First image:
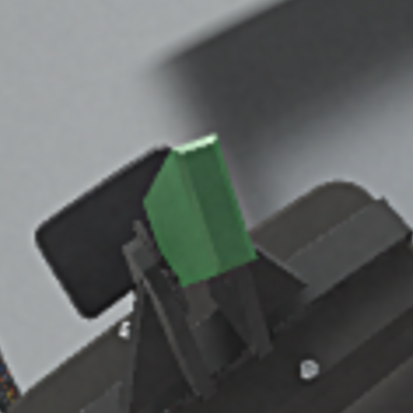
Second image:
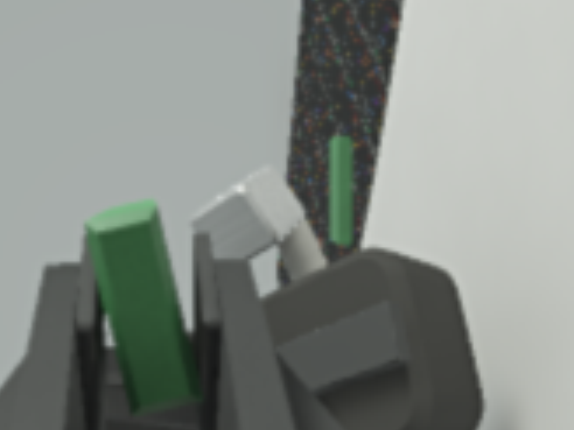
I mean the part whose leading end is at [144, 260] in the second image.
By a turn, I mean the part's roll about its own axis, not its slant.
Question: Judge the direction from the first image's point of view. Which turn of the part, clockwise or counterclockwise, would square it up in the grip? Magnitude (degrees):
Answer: 12.0° counterclockwise

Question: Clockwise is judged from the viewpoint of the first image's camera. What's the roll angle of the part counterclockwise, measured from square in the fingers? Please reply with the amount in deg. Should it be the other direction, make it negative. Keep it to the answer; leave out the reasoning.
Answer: -12.0

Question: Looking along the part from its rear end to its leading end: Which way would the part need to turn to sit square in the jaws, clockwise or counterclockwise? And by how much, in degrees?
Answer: 12.0° clockwise
